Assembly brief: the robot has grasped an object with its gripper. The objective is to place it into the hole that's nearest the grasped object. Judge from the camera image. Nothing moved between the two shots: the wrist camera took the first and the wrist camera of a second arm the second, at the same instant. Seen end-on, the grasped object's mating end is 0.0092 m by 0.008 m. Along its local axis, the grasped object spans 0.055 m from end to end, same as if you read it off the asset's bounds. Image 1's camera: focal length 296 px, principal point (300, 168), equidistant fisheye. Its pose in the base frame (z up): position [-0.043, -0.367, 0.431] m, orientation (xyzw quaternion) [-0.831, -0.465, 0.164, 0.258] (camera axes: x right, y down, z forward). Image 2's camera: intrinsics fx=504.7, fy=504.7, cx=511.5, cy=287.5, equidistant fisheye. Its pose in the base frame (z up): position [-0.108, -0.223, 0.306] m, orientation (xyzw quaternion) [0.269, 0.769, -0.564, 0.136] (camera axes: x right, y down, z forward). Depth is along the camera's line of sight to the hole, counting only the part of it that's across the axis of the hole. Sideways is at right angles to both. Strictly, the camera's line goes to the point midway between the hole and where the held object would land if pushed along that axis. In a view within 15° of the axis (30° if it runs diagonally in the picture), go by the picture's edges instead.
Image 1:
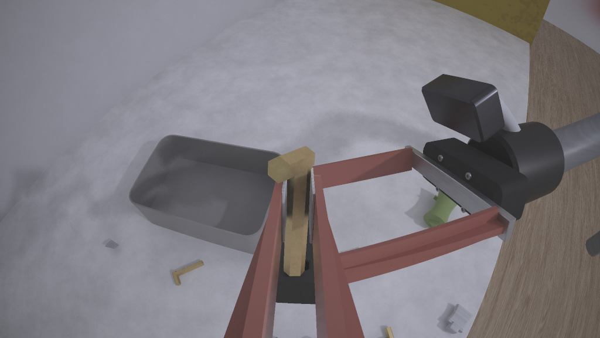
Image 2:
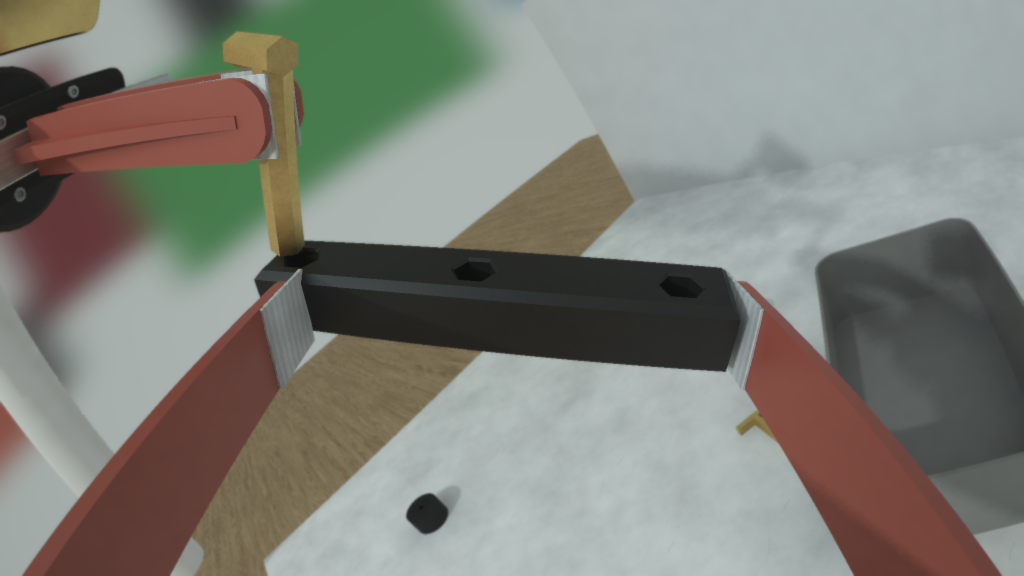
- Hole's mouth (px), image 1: (299, 264)
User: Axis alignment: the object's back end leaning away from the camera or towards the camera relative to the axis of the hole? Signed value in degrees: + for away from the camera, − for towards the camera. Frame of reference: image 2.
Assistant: -6
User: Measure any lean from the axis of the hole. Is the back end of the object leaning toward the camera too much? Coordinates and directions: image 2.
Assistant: Yes
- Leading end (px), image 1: (293, 271)
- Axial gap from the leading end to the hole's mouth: 1 mm
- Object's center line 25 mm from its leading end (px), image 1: (296, 220)
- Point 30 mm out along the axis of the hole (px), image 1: (303, 208)
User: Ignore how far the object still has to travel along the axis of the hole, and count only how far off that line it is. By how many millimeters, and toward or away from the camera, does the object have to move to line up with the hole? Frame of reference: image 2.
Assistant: 6 mm toward the camera.
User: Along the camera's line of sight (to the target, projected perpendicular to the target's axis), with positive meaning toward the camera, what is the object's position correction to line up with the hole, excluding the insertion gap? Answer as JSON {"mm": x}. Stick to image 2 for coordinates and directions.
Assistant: {"mm": 6}
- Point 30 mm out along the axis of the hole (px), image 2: (275, 143)
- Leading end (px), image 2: (288, 249)
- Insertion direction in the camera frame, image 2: [0.03, 0.83, 0.55]
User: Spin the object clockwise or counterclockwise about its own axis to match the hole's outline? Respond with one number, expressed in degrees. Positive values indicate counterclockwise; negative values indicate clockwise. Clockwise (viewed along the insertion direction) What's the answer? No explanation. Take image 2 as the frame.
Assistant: +24
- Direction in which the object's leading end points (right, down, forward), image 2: [-0.12, 0.81, 0.57]
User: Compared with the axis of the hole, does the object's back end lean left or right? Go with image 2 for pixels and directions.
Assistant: Right
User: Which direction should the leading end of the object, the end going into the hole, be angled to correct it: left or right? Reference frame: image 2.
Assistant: right
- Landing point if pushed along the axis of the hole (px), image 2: (288, 251)
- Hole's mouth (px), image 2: (302, 257)
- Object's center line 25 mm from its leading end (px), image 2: (277, 159)
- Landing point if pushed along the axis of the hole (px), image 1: (293, 272)
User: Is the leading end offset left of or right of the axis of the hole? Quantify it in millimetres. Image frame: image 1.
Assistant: 2 mm left
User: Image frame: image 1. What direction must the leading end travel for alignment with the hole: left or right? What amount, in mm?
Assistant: 2 mm right
